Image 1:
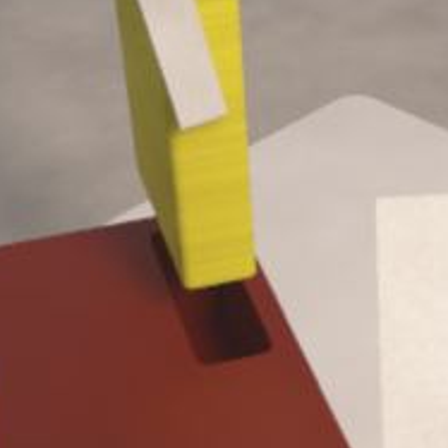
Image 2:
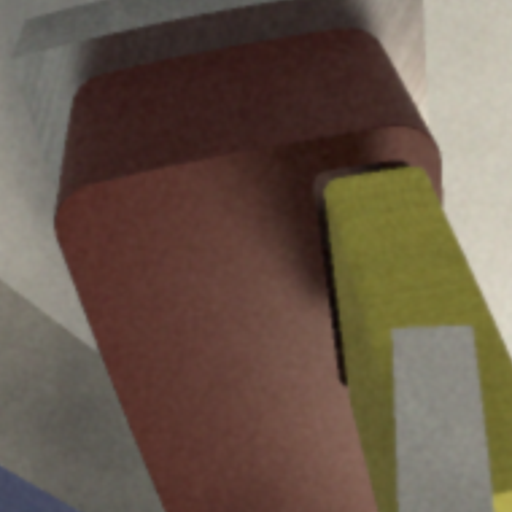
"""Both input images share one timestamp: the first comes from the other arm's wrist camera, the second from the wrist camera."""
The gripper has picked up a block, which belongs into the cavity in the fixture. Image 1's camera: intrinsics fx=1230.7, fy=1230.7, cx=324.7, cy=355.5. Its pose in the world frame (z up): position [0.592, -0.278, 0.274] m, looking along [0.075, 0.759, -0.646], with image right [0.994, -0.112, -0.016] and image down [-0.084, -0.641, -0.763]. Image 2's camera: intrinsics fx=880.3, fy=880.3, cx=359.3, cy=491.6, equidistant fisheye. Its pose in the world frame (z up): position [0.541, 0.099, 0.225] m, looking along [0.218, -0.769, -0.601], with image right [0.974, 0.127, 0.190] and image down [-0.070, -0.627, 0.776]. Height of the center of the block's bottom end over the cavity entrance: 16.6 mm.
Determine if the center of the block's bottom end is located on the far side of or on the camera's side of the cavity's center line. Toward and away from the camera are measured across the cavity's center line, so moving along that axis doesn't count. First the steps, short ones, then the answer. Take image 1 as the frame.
Image 1: leading end at (193, 217), cavity at (207, 288)
Image 2: leading end at (384, 300), cavity at (371, 284)
Let g be the gap along the axis, d the offset away from image 1's camera, and s the offset to the right in image 1
s ≈ -1.9 mm
In image 1 it looks 18.7 mm out along the axis: 0.8 g + 0.6 d = 18.7
In image 2 it looks 3.8 mm out along the axis: 0.65 g - 0.71 d + 0.27 s = 3.8
Solving: g = 16.6 mm, d = 9.1 mm
Final answer: Far side
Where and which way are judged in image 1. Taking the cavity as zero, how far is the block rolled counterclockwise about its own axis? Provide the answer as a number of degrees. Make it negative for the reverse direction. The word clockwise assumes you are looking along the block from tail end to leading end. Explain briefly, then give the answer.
Across its leading end, its midline runs from (158, 223) to (227, 210)
Matched to the cavity, that would run from (158, 223) to (227, 210)
So it's rolled about 0°
Final answer: 0
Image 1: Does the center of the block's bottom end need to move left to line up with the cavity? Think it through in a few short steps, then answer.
Leading end at (193, 217), cavity at (207, 288)
Gap along the axis ≈ 16.6 mm
Pushed straight in, it lands at (198, 268)
Its miss has a component of 7.1 px left
Scale that way ≈ 3.77 px/mm
Offset = 7.1 / 3.77 = 1.9 mm
Final answer: No
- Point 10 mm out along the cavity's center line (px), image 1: (204, 257)
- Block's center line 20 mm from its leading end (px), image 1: (186, 150)
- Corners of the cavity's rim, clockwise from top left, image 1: (147, 232), (214, 219), (275, 350), (198, 367)
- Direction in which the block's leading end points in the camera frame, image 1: [0.01, 0.76, 0.65]
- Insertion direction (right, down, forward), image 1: [0.02, 0.76, 0.65]
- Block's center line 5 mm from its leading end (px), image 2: (389, 316)
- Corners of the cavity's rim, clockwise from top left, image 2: (311, 173), (410, 157), (418, 374), (340, 389)
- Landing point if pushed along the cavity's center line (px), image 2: (367, 250)
